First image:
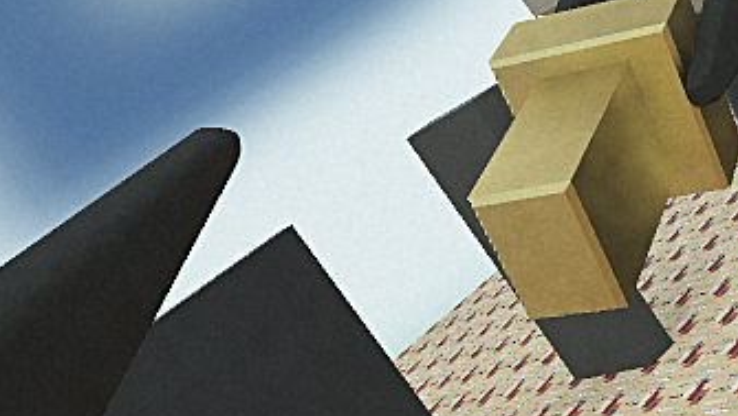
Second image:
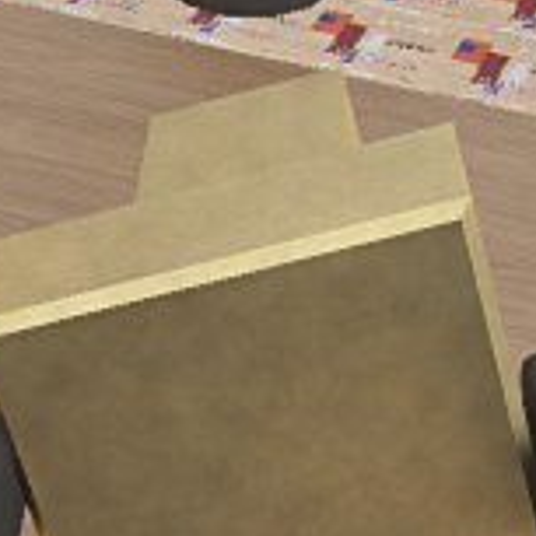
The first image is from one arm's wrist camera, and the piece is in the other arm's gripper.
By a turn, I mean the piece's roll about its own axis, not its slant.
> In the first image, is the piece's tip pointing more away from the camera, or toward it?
Toward

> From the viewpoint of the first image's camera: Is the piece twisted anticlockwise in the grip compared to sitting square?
No

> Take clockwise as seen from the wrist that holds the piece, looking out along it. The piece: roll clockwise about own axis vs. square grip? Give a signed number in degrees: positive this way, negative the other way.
-15

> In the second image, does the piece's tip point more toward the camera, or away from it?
Away

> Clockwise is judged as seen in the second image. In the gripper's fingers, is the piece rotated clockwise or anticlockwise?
Anticlockwise
